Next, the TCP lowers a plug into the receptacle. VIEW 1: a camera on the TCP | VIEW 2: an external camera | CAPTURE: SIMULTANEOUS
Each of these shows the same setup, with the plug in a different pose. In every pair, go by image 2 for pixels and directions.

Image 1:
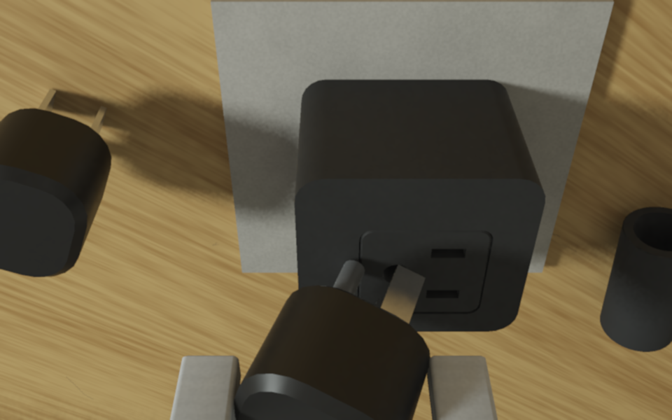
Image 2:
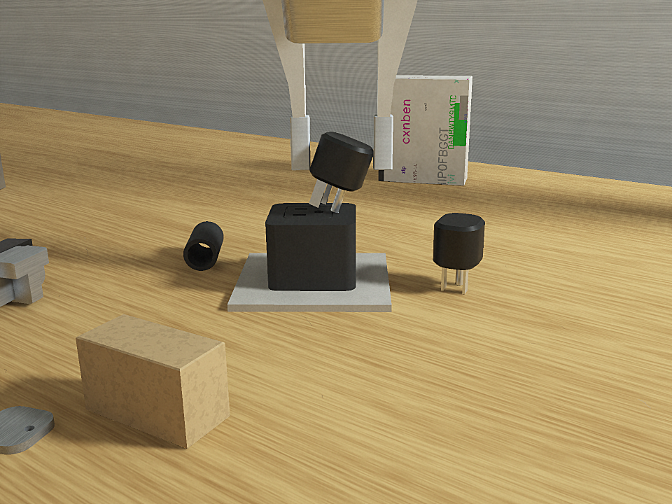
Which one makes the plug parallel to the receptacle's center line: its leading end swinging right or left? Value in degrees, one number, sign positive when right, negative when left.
+20

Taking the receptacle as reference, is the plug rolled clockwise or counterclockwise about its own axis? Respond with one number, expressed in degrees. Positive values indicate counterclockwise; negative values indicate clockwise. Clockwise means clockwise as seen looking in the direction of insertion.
-18
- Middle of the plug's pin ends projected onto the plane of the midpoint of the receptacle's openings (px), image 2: (325, 212)

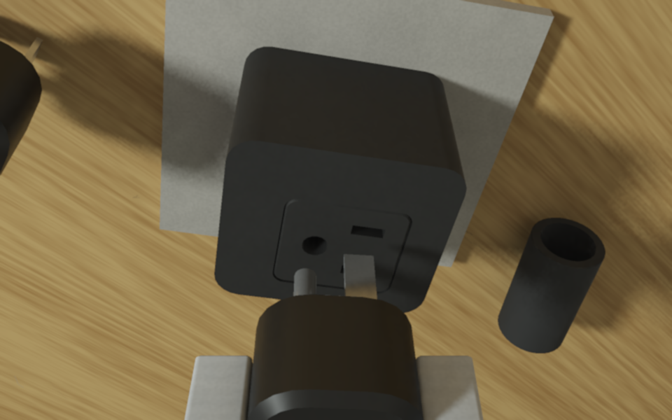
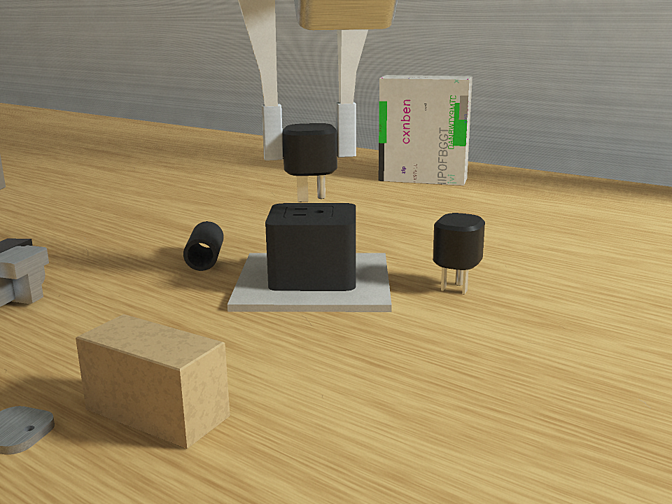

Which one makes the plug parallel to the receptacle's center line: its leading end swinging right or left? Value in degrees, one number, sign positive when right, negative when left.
-1

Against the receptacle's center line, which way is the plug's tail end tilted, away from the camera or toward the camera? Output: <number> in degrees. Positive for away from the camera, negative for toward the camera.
-2

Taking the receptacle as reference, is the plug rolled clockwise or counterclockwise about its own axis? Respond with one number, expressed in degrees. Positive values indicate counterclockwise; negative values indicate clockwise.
+5
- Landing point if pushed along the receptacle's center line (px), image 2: (311, 211)

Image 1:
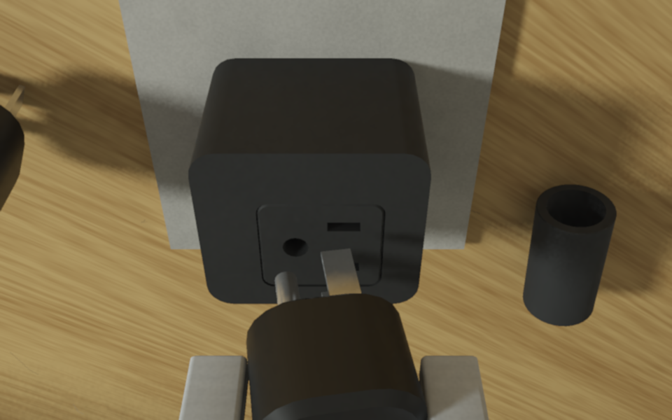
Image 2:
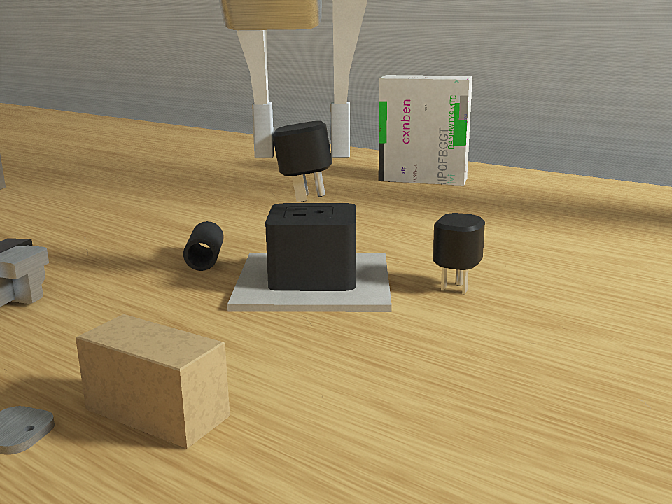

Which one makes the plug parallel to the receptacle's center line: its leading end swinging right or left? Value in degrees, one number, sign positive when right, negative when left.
-9

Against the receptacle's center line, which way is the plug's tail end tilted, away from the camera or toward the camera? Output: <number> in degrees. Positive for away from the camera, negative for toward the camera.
+1

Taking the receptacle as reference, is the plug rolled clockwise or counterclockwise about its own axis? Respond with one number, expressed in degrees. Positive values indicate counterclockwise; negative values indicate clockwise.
0
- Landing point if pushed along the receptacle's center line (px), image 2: (311, 211)

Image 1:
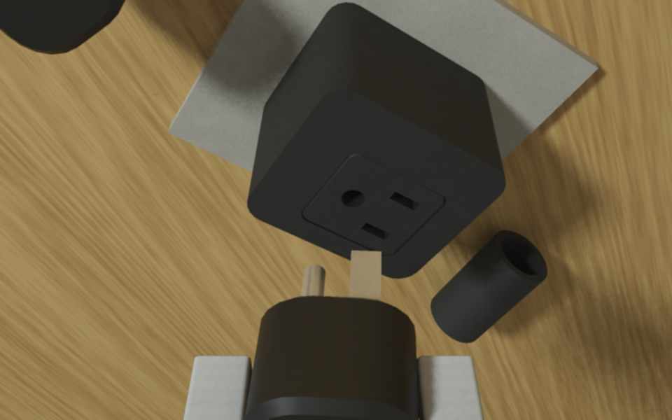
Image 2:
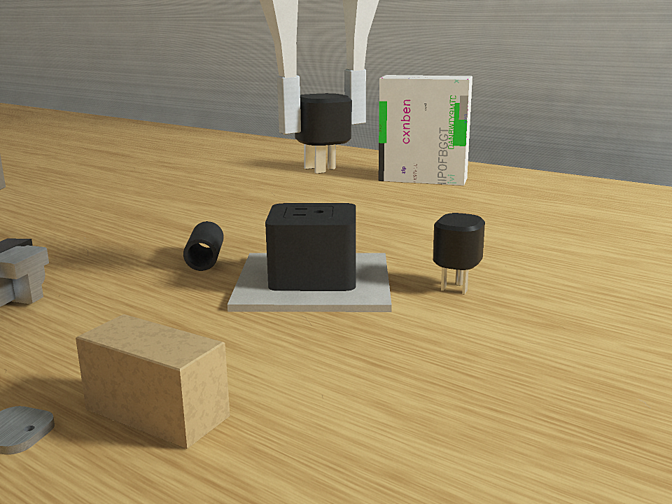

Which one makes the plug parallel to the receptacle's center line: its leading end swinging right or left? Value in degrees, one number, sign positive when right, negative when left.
+2

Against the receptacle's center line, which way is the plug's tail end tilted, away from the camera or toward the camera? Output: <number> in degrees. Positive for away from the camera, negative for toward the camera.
0

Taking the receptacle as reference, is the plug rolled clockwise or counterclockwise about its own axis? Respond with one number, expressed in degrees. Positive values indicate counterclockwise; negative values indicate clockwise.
+32
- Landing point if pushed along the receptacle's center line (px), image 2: (323, 211)
